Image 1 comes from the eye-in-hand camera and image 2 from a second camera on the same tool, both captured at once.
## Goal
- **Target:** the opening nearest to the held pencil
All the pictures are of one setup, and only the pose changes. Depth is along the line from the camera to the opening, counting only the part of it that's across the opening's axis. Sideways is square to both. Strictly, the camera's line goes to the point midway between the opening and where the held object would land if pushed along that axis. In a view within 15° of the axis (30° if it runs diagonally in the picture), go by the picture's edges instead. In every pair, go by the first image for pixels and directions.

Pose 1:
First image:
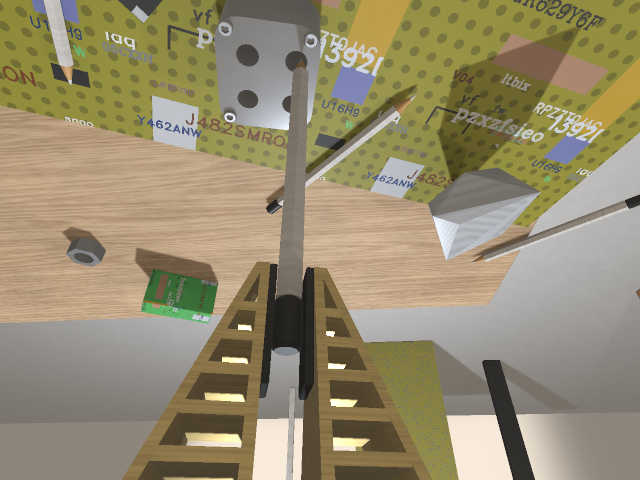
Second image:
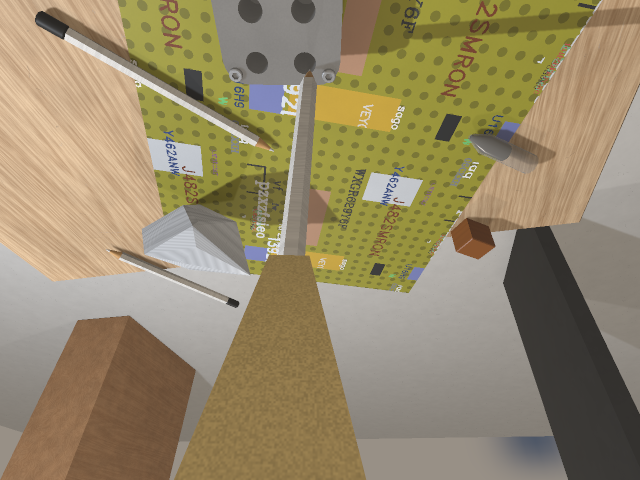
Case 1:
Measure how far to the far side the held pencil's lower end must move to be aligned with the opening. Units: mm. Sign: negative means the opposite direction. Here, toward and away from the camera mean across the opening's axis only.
2.4
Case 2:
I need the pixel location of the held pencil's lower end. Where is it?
(301, 59)
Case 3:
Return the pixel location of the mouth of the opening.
(296, 62)

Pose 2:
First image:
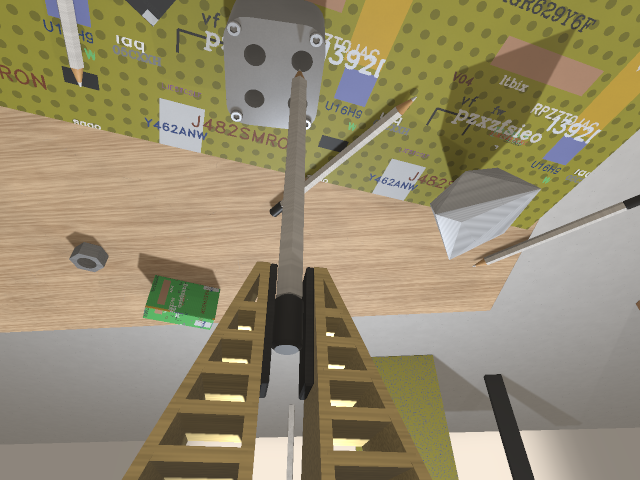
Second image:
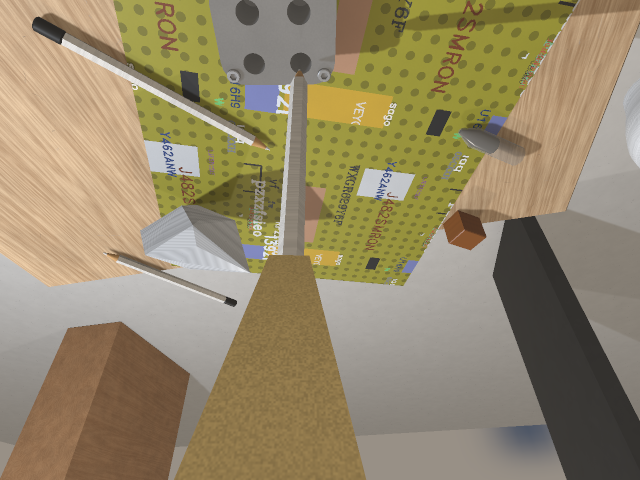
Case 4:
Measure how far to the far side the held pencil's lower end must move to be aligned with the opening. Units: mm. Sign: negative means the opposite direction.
-0.3
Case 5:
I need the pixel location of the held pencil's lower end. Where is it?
(299, 69)
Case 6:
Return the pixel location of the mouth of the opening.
(302, 61)

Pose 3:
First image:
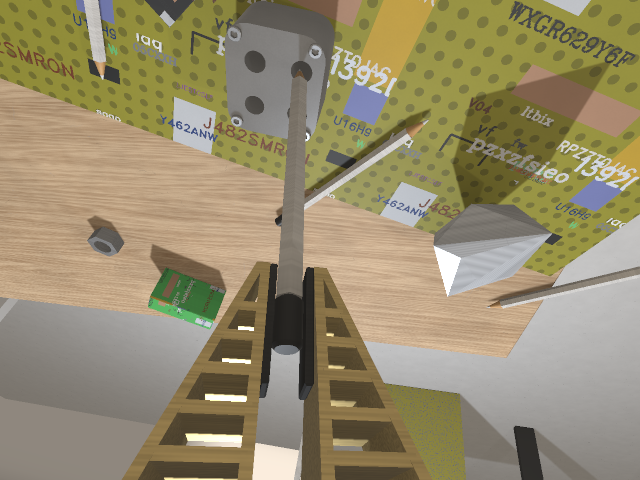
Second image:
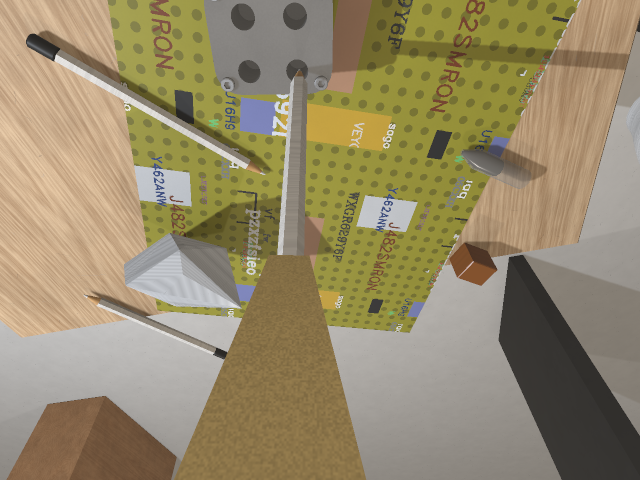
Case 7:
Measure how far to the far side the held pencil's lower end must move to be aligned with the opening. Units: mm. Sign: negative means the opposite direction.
0.9
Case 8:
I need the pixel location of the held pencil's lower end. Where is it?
(299, 69)
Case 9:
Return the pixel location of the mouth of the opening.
(301, 72)

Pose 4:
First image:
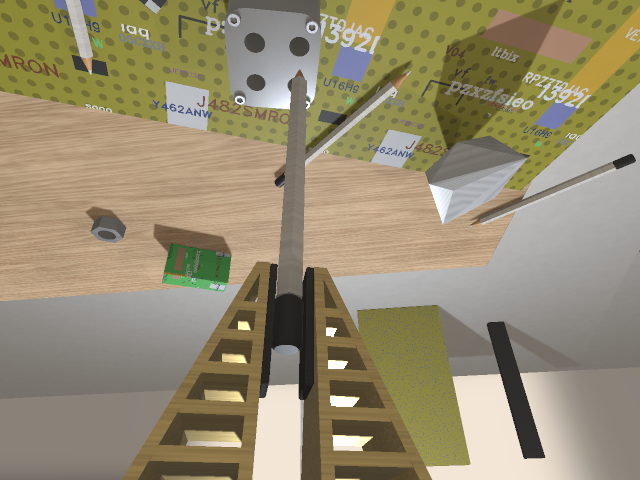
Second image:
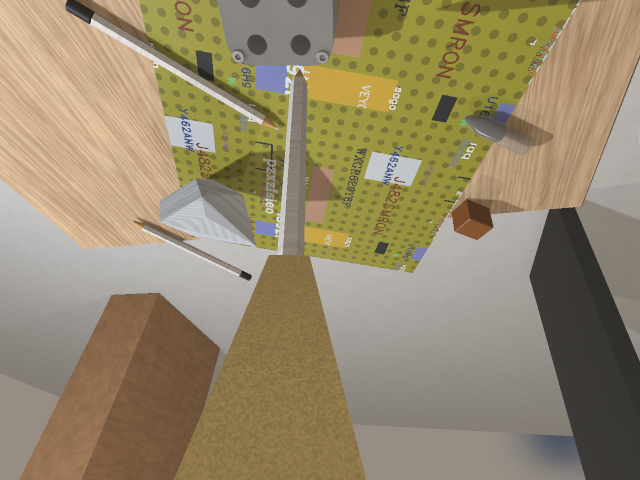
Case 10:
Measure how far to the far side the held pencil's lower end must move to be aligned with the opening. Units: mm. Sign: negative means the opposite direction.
2.9
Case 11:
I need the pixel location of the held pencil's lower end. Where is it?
(299, 69)
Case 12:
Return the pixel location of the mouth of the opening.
(299, 46)

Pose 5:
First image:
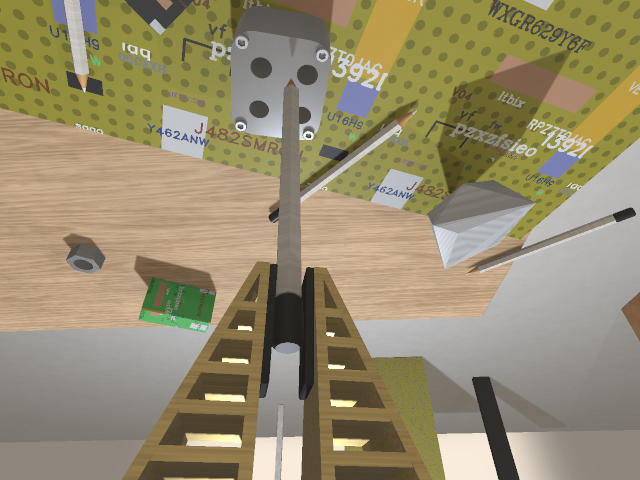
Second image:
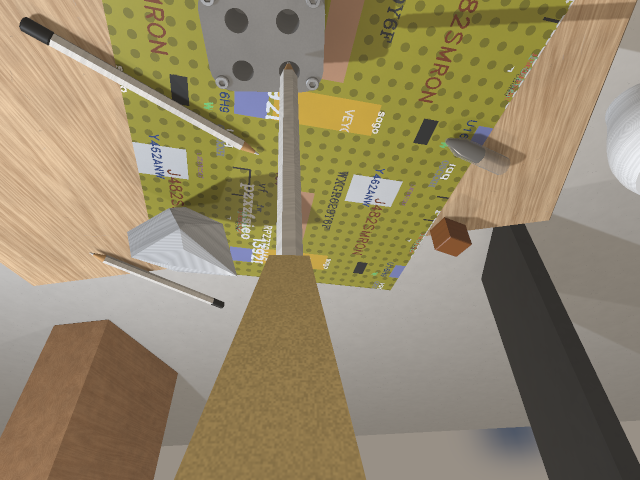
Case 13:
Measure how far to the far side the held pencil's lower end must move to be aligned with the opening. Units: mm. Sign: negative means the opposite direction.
0.8
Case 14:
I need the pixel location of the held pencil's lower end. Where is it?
(291, 79)
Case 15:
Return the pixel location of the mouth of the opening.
(307, 75)
